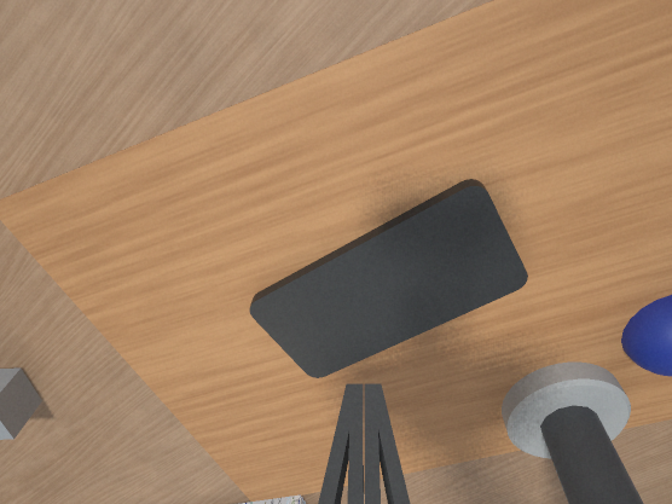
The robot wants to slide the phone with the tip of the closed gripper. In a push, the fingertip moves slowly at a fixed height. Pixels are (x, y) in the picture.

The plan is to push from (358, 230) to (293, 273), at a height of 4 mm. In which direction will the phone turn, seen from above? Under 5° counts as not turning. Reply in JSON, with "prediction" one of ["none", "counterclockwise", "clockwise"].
{"prediction": "none"}
